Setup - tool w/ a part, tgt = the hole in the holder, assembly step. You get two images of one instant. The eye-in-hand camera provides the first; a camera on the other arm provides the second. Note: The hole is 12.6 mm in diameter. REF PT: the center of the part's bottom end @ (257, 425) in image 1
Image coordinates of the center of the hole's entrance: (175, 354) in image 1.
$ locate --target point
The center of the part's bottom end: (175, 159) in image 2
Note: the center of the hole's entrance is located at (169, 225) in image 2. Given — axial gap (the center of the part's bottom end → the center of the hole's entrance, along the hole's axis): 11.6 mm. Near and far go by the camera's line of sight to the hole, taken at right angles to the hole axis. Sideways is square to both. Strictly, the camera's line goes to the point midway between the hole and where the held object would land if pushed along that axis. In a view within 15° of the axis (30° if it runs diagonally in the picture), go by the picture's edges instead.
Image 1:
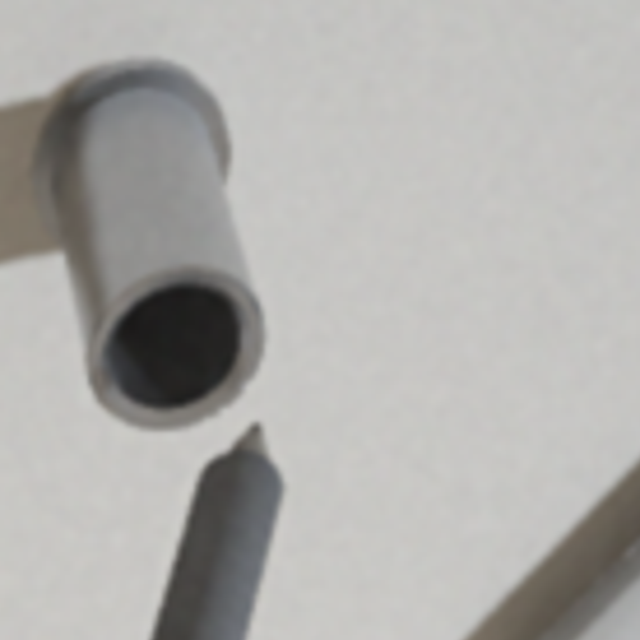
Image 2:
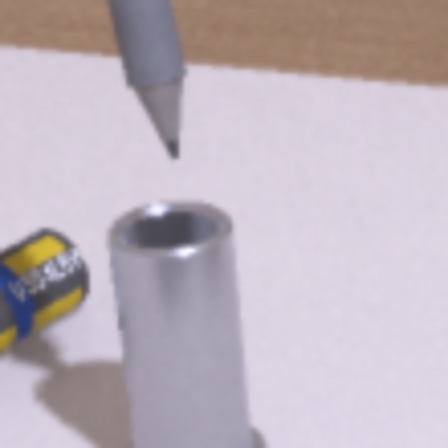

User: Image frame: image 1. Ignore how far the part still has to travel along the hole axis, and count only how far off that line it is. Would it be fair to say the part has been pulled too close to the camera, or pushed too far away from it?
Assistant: pushed

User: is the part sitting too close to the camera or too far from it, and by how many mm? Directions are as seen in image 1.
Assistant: too far from the camera, 2.6 mm

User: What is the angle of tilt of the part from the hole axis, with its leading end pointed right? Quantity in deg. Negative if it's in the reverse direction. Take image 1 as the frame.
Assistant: 17

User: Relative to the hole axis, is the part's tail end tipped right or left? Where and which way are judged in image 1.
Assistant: left

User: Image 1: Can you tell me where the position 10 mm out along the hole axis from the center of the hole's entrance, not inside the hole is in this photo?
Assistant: (190, 413)

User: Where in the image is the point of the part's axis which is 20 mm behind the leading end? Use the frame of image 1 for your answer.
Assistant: (221, 557)

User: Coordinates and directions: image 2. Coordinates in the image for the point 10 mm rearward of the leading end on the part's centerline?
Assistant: (157, 80)

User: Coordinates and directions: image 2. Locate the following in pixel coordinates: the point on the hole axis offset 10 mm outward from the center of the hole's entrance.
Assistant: (162, 155)

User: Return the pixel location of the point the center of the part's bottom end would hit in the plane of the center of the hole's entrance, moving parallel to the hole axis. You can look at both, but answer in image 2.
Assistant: (183, 242)

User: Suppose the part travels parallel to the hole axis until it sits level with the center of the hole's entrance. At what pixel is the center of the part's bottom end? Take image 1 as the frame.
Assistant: (237, 356)
